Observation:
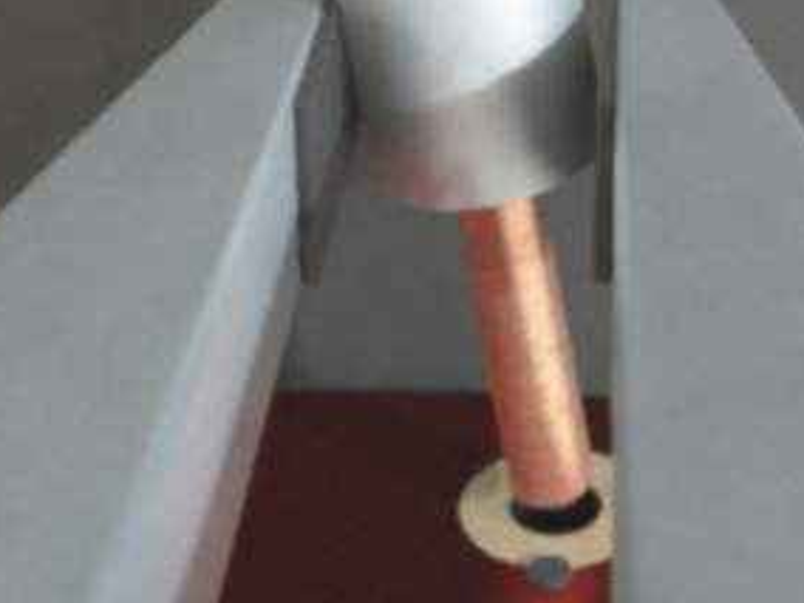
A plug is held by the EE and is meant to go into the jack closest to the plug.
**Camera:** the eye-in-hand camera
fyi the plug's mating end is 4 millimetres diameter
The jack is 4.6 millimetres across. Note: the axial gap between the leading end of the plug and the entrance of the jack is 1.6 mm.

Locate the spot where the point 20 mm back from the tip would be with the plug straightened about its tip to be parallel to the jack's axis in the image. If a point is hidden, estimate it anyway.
(554, 110)
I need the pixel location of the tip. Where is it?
(554, 491)
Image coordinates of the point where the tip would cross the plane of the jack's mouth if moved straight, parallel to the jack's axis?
(554, 519)
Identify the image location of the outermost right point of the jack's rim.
(602, 506)
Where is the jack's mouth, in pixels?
(555, 506)
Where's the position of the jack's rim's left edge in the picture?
(508, 507)
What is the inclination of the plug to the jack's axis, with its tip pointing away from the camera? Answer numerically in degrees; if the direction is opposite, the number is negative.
-1
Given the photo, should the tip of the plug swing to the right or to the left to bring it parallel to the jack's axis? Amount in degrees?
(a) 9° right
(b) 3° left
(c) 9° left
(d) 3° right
c
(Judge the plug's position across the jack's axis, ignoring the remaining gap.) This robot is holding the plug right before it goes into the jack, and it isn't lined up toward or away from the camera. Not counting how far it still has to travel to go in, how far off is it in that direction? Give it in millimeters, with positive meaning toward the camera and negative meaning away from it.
+1.0 mm
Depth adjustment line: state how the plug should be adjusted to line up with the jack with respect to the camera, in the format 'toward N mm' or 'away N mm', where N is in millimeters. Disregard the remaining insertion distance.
away 1.0 mm
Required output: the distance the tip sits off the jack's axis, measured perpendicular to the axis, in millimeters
1.0 mm
